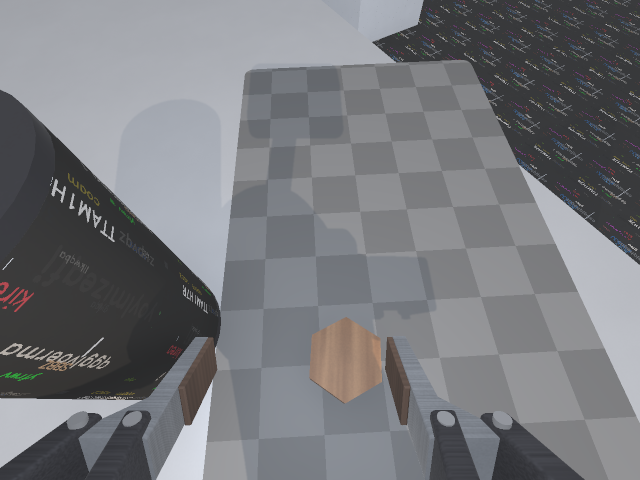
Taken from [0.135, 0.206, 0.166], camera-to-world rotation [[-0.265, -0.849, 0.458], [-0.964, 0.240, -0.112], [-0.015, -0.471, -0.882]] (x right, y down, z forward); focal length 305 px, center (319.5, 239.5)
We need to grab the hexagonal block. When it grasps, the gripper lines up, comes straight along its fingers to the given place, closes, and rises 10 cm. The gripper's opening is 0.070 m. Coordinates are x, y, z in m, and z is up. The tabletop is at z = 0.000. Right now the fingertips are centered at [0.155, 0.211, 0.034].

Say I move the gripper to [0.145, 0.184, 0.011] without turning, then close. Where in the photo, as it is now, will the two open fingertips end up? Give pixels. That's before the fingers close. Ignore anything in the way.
[288, 366] and [437, 366]

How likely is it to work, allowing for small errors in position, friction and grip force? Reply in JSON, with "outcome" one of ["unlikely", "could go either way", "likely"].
{"outcome": "likely"}
